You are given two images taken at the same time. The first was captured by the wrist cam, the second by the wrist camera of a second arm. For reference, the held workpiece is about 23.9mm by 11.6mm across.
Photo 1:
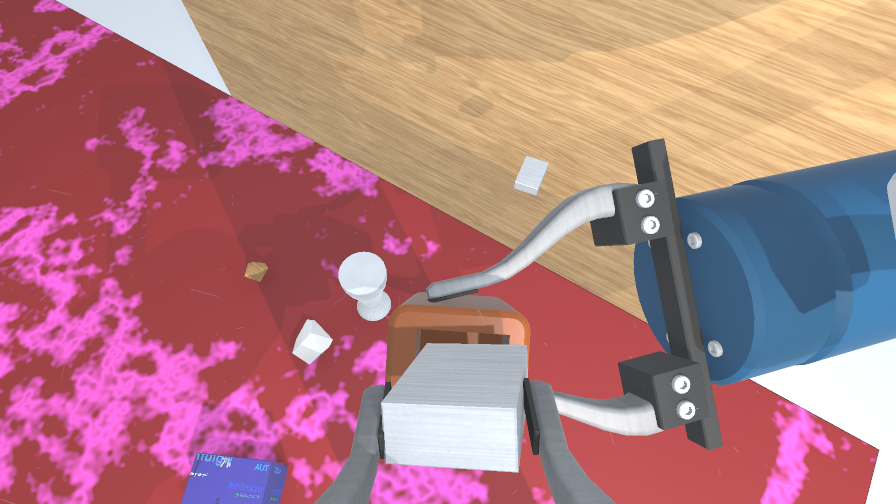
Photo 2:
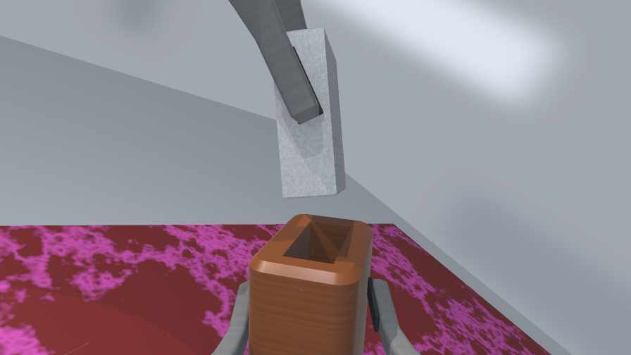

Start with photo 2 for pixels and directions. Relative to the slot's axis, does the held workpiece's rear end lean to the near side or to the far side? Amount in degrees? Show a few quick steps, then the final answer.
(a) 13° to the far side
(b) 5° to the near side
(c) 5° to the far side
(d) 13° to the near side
If it were straight, the held workpiece would be seen about 74° from end-on
It's seen about 87° from end-on
Its rear end leans 87 - 74 = 13° to the far side, so its leading end points to the near side
=> a
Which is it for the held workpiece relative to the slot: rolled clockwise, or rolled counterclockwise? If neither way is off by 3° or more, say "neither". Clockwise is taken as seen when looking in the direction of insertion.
counterclockwise
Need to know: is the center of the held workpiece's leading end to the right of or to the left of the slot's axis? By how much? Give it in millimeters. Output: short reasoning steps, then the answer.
Leading end at (318, 193), slot at (320, 239)
Gap along the axis ≈ 13.3 mm
Pushed straight in, it lands at (316, 244)
Its miss has a component of 4.2 px left
Scale that way ≈ 3.92 px/mm
Offset = 4.2 / 3.92 = 1.1 mm
=> 1.1 mm left
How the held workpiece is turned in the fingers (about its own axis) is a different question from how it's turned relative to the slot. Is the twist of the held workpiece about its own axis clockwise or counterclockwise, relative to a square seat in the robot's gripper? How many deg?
1° counterclockwise
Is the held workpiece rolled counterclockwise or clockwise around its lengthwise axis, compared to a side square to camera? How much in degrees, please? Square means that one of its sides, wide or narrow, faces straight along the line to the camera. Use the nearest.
9° clockwise
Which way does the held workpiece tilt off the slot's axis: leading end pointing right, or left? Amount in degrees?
7° right
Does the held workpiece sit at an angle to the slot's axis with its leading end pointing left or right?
right
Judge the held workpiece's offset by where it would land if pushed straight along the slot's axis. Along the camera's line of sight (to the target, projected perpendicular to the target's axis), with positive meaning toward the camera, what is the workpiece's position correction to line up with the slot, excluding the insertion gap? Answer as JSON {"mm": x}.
{"mm": -3.3}
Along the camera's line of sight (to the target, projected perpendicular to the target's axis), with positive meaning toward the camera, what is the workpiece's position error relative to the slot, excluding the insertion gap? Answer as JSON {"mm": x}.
{"mm": 3.3}
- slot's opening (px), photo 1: (462, 355)
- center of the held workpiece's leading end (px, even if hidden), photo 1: (477, 366)
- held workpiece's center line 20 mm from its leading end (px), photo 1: (463, 401)
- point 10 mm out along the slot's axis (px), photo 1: (462, 362)
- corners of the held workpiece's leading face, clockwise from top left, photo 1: (429, 344), (525, 345), (526, 390), (431, 386)
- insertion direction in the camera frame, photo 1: [0.01, 0.02, 1.00]
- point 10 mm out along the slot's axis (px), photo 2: (322, 203)
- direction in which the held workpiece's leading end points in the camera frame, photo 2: [0.08, 1.00, 0.01]
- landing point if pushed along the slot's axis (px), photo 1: (475, 357)
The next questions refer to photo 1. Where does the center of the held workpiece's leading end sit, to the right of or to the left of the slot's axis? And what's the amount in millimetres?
3.4 mm right
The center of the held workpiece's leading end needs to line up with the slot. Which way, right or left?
left
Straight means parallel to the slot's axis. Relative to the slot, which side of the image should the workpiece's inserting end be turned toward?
Left
